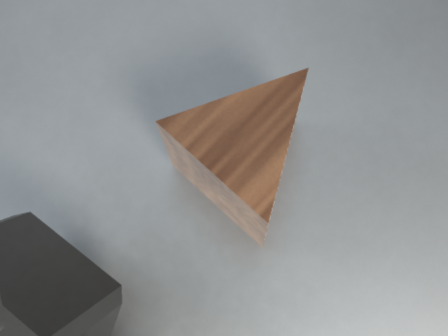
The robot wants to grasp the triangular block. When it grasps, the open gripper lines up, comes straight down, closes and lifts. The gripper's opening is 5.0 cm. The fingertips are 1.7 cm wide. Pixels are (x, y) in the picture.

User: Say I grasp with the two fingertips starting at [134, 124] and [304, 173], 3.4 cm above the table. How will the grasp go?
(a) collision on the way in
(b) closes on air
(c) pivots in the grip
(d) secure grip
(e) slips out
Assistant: d
